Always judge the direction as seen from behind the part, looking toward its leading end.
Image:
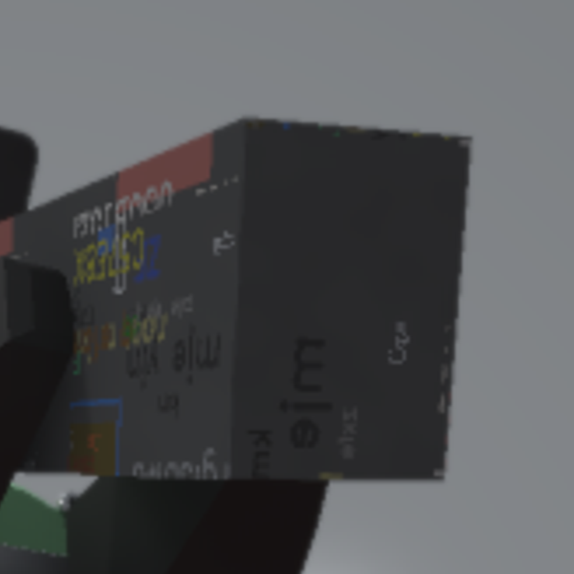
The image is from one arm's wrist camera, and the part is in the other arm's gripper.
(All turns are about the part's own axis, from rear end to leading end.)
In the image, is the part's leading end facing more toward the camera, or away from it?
Toward
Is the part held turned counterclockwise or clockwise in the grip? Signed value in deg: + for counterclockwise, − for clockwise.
-10
